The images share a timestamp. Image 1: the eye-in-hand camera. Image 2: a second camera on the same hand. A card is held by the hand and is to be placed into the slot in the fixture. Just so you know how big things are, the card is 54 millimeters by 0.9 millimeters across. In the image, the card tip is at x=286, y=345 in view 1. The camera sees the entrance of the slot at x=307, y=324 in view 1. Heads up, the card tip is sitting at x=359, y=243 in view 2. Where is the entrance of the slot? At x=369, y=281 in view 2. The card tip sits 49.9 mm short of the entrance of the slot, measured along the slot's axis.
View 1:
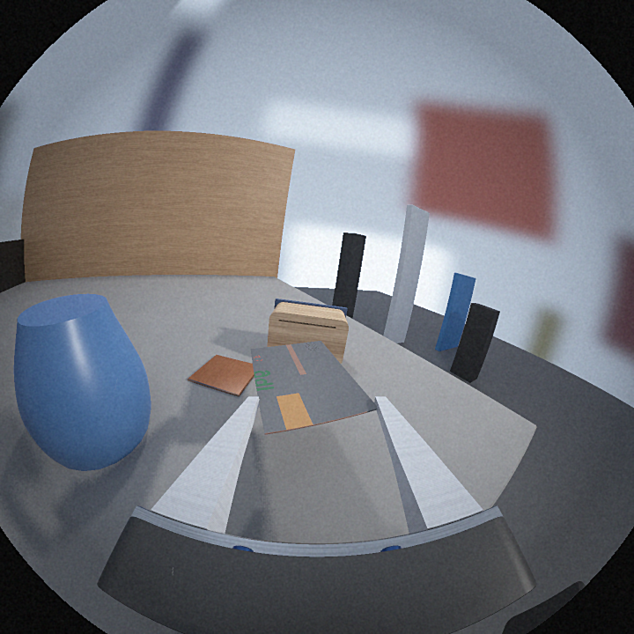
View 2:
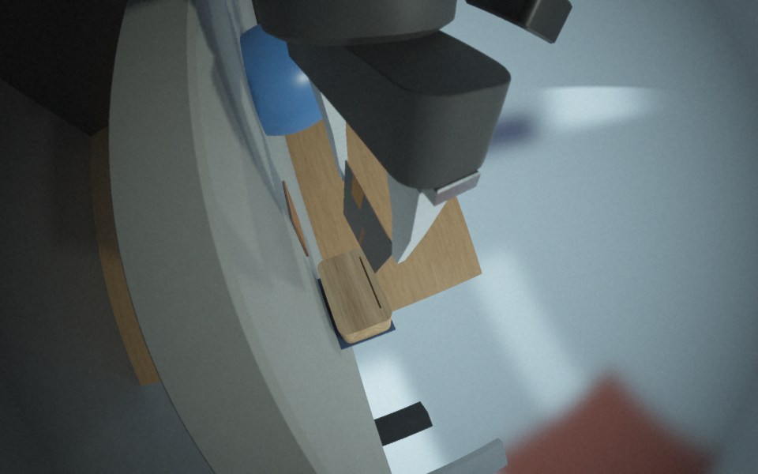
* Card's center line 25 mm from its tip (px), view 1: x=294, y=360
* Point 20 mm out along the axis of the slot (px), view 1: x=306, y=331
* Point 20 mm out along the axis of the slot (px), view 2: x=368, y=272
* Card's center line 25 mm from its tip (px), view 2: x=361, y=234
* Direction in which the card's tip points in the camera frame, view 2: [-0.13, 0.27, 0.95]
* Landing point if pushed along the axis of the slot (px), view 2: x=362, y=269
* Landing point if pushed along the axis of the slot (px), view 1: x=292, y=324
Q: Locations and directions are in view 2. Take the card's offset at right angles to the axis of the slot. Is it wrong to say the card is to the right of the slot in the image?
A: Yes
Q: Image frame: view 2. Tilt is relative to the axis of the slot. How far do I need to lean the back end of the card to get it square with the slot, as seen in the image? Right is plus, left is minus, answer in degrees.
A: -6°
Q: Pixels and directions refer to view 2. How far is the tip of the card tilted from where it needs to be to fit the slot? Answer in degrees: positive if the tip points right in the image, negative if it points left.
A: -6°
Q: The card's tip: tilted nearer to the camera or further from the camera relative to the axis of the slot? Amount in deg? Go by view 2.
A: Further, 17°
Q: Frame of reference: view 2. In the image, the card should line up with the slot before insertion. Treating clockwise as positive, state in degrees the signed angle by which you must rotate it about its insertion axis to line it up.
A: +8°
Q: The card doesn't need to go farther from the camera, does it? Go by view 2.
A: No, it doesn't.
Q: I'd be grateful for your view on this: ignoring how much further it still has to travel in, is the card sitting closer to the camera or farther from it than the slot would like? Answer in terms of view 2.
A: farther
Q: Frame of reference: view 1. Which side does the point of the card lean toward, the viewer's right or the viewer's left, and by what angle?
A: The viewer's left, 18°
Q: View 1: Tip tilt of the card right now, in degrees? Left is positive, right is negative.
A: +18°
